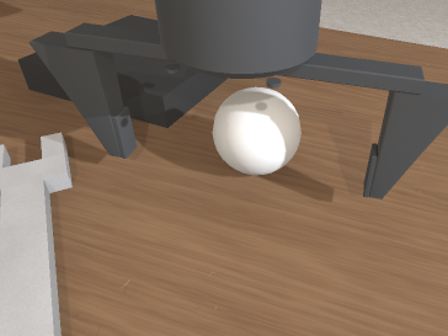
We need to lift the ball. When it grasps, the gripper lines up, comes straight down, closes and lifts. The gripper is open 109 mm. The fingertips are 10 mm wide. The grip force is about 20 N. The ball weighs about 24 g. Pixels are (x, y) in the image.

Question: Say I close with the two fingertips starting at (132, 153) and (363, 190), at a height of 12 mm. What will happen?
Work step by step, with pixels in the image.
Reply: Way in: clear.
The fingers overlap it by 23 mm from their tips.
They only catch its edge, so the first finger pushes it aside.
Answer: A finger catches its edge, and pushes it aside.
